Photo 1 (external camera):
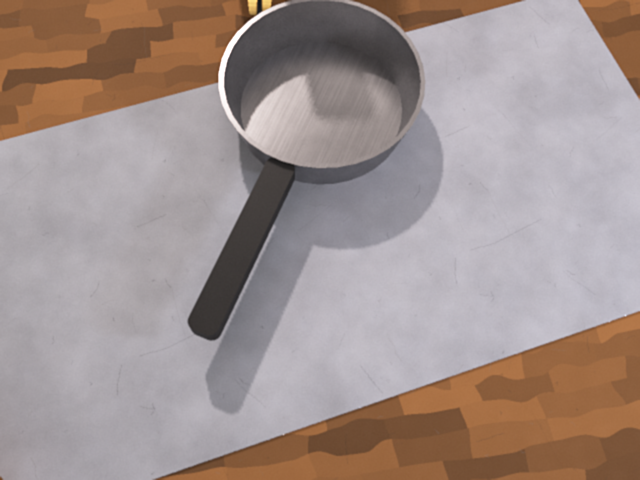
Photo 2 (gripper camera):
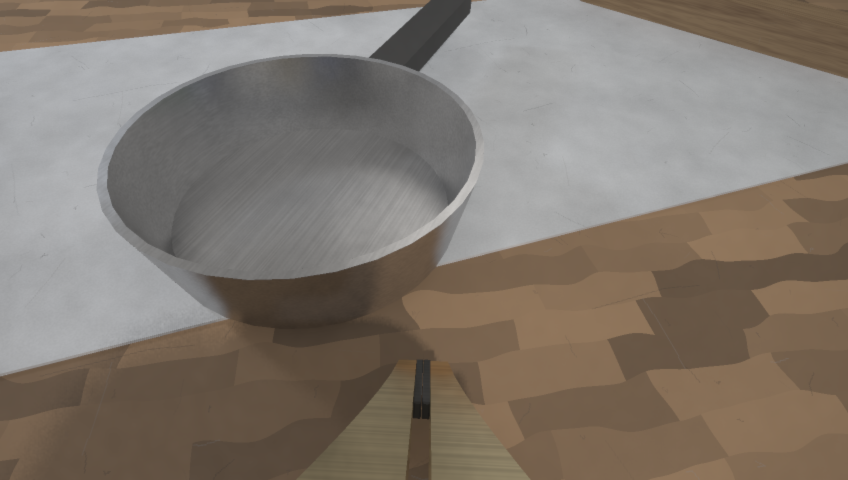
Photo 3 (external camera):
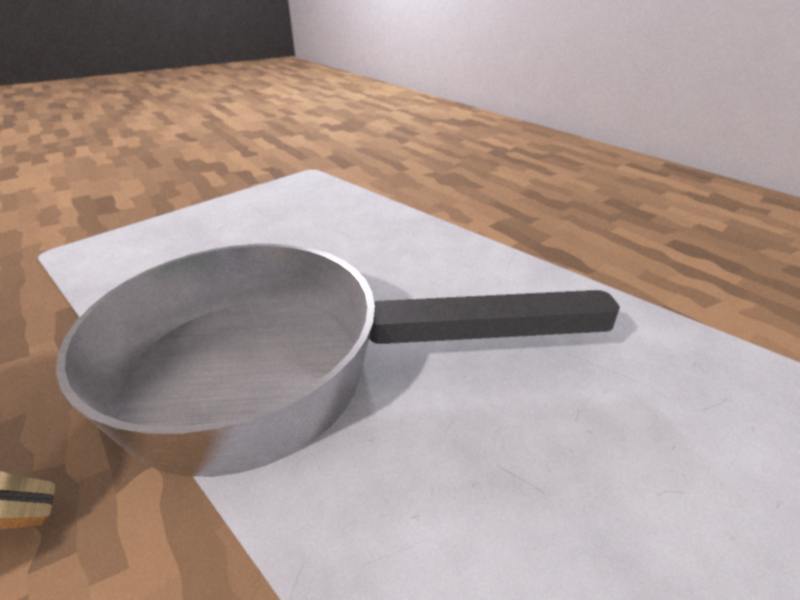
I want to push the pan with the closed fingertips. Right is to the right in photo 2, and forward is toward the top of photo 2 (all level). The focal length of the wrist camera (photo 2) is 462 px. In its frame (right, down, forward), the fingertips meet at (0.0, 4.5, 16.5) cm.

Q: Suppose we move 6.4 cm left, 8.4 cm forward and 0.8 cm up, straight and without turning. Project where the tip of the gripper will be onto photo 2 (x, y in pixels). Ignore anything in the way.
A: (288, 192)

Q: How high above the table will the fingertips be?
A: 1.6 cm

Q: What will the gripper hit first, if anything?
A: The pan

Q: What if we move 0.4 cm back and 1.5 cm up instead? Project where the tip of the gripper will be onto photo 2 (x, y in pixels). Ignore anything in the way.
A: (424, 355)
